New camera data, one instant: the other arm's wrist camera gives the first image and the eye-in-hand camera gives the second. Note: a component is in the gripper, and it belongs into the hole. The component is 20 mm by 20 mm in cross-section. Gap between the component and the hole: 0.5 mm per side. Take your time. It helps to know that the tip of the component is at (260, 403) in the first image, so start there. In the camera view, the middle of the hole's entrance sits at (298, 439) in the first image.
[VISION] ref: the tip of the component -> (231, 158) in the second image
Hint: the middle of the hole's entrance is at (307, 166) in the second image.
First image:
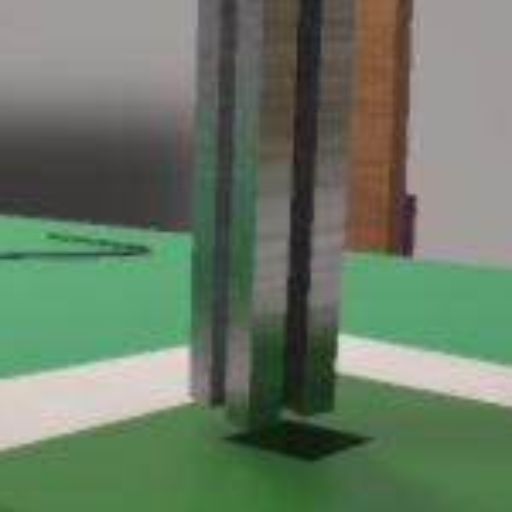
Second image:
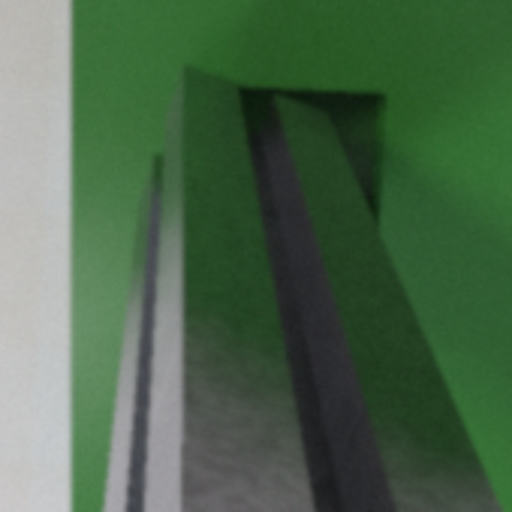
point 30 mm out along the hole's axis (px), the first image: (306, 280)
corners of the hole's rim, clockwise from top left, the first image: (219, 439), (286, 418), (375, 439), (311, 462)
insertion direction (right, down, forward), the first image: [-0.03, 0.99, 0.16]
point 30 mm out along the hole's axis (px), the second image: (308, 201)
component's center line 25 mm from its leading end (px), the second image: (237, 208)
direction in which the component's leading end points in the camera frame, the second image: [-0.08, -0.37, 0.93]
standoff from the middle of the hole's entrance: 4.8 mm
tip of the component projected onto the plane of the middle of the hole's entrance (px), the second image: (233, 153)
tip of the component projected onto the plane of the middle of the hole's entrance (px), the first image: (259, 427)

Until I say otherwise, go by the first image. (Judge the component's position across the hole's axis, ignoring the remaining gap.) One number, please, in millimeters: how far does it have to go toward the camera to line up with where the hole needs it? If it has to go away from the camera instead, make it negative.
+7.1 mm

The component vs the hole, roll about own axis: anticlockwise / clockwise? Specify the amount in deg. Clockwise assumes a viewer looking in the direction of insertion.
16.6 degrees clockwise

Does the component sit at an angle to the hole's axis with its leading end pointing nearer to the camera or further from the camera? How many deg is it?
7.5 degrees further

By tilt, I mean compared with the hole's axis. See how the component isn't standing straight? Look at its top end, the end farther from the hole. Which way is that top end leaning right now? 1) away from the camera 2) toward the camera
2

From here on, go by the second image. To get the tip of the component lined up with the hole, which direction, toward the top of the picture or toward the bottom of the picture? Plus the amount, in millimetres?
1.8 mm down
